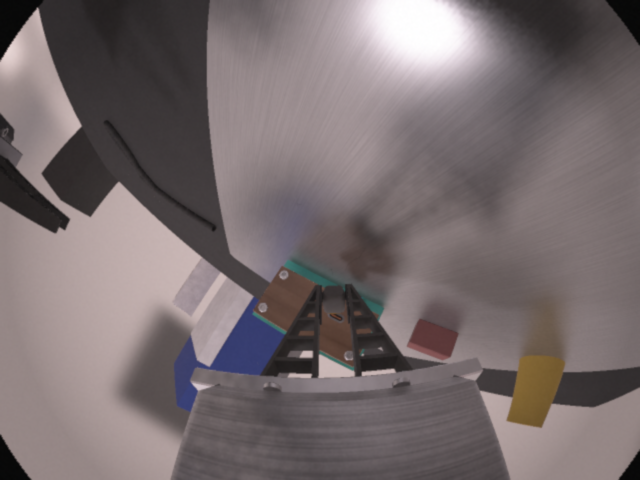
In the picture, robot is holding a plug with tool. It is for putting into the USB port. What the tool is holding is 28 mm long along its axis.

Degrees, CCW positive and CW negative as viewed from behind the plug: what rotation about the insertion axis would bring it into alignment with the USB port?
-29.9°
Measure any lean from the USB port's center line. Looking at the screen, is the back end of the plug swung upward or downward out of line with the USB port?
upward
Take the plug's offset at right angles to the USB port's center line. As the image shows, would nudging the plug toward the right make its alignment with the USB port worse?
No
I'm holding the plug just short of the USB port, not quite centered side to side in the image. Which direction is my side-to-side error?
Leftward.
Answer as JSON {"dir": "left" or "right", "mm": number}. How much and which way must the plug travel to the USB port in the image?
{"dir": "right", "mm": 1}
